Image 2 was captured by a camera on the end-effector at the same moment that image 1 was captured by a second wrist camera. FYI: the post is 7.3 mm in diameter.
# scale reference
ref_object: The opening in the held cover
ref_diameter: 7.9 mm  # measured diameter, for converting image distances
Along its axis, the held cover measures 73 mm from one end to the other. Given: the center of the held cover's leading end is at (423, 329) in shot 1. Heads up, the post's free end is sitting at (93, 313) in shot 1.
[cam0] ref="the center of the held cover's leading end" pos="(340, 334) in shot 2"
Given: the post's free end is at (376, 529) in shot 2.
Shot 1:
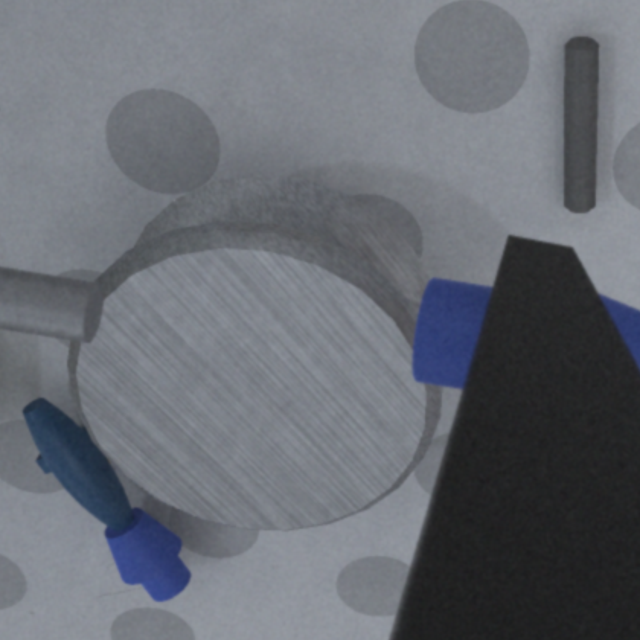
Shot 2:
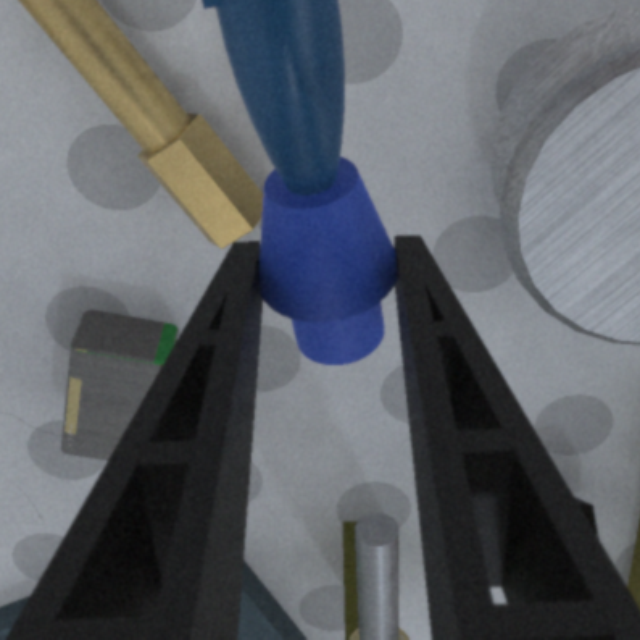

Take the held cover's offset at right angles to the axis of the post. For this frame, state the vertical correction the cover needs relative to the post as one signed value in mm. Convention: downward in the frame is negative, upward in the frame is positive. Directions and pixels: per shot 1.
-4.6 mm

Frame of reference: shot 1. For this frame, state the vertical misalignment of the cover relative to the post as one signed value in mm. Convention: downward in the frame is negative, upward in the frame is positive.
+4.6 mm

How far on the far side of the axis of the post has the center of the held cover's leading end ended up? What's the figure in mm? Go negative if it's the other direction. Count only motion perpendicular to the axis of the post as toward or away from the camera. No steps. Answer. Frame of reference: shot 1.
-1.5

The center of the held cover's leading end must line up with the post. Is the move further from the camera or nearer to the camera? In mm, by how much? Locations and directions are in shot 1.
further, 1.5 mm

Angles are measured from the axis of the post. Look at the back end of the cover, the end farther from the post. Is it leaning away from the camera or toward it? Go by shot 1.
Toward it

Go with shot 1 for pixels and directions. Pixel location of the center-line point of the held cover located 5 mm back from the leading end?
(463, 335)

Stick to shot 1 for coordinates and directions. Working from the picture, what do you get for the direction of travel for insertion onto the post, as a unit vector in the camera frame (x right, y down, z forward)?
[-0.98, -0.17, -0.14]

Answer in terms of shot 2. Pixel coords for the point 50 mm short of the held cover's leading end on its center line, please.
(279, 14)

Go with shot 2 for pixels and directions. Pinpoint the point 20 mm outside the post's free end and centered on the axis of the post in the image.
(375, 437)

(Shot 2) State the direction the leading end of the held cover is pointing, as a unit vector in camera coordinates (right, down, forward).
[0.14, 0.77, 0.62]

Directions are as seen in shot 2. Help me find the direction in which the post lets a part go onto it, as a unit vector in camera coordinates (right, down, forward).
[0.03, 0.87, 0.50]

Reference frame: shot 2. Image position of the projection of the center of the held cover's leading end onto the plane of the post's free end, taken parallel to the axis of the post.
(348, 524)

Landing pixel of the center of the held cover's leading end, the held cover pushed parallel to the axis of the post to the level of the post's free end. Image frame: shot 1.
(97, 274)

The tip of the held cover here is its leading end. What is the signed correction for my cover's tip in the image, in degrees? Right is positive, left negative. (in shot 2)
-6°

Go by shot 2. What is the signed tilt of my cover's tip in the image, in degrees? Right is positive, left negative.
6°

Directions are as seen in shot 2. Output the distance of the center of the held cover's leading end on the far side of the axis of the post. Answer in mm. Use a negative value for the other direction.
1.2

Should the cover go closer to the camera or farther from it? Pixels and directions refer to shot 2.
Closer
